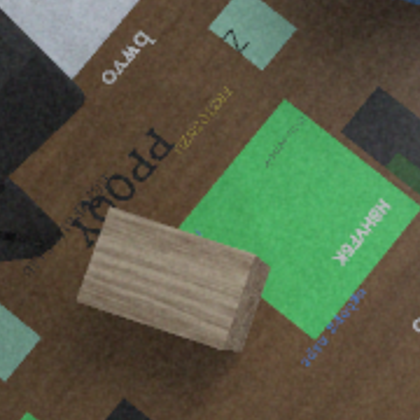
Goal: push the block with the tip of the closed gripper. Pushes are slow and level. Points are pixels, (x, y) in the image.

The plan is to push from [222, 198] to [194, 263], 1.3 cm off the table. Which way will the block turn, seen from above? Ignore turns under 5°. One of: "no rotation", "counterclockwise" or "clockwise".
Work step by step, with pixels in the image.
In the image, it goes mostly down.
The center of mass is at [180, 283]. Projected to the push's height, it's at [186, 285].
The push's line passes through the center of mass.
Pushing down, through the center of mass, slides it with almost no turn.
Answer: no rotation
